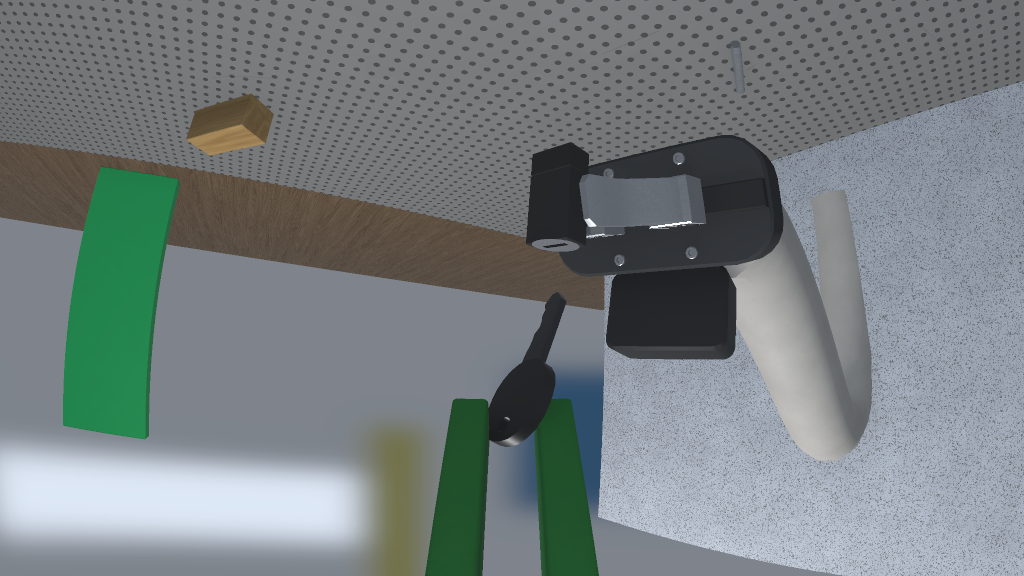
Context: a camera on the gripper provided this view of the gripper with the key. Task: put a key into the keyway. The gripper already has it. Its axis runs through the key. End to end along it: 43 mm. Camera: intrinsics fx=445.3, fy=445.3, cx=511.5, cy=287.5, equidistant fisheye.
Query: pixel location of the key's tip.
(557, 295)
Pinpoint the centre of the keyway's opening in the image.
(555, 245)
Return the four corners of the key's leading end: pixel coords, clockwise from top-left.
(552, 294), (557, 291), (563, 295), (557, 298)
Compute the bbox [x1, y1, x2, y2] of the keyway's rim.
[541, 242, 569, 248]
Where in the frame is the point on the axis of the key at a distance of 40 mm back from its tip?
(507, 431)
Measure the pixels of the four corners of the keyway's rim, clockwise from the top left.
(541, 246), (564, 242), (569, 244), (547, 248)
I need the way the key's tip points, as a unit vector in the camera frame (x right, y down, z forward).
[0.34, -0.77, 0.54]
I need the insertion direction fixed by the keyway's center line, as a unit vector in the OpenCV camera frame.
[0.08, -0.98, 0.16]
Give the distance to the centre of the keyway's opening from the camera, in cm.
13.2 cm
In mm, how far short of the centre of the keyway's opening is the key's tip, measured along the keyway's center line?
16.0 mm
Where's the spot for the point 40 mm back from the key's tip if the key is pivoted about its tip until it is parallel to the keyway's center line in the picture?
(546, 442)
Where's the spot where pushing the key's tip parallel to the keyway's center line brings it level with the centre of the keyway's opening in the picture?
(561, 238)
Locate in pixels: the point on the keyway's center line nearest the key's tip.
(552, 299)
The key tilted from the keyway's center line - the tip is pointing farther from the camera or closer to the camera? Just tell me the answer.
Farther
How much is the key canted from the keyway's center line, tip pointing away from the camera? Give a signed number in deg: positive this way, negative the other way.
+26.4
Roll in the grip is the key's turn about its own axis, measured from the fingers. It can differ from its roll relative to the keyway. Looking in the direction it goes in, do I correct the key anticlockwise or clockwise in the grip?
anticlockwise
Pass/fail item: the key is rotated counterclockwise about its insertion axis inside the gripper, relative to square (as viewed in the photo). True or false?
False
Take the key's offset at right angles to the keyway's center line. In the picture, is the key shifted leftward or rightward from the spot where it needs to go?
It's shifted rightward.
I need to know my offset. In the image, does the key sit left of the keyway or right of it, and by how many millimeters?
Right of it, 1.5 mm
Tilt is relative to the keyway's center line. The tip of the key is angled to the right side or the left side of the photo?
It is angled to the right side.
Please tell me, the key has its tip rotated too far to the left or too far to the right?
Too far to the right.
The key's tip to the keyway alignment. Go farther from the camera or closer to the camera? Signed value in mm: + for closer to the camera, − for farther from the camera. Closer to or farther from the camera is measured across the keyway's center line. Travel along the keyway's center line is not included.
-8.5
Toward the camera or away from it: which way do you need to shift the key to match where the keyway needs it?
Away
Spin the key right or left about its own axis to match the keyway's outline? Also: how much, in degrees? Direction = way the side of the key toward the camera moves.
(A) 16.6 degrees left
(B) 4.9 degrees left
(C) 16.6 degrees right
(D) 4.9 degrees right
C
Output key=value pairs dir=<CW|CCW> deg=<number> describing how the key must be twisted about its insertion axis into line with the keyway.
dir=CW deg=16.6
